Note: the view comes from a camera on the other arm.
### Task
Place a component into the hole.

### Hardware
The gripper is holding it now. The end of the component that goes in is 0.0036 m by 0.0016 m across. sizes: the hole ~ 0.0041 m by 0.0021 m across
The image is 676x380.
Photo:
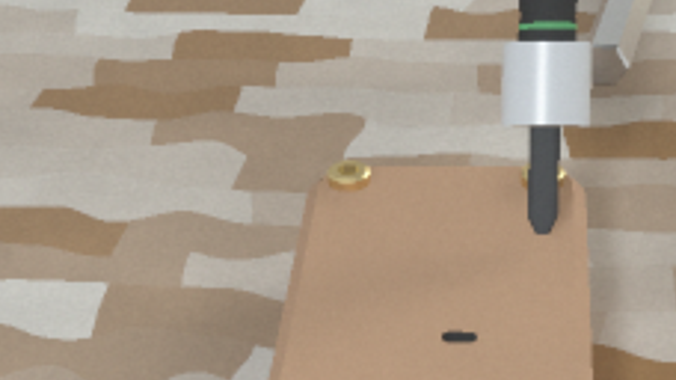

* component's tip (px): [542, 234]
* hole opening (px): [459, 337]
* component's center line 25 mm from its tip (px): [547, 21]
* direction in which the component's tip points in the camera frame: [0.00, 0.99, 0.13]
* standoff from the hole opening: 1.8 mm
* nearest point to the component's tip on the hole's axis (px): [459, 324]
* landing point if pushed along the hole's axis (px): [541, 246]
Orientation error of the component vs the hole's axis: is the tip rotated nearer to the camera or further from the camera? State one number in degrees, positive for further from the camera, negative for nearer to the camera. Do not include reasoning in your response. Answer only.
-30
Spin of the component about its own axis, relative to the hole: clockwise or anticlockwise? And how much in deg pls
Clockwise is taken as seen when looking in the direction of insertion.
Can't tell exactly from this view: probably between 28° clockwise and 9° anticlockwise. A closer look or another angle would help.
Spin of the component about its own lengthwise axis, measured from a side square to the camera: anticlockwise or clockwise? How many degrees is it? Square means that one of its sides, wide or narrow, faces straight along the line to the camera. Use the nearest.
Unclear from this view: somewhere between 30° clockwise and 7° anticlockwise. A closer look or another angle would help.
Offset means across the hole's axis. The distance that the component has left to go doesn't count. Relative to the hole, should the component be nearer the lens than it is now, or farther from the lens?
Nearer
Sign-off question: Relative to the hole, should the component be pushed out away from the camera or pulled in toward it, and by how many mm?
In toward the camera, 18.7 mm
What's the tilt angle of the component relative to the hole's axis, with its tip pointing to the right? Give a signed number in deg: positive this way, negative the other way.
0
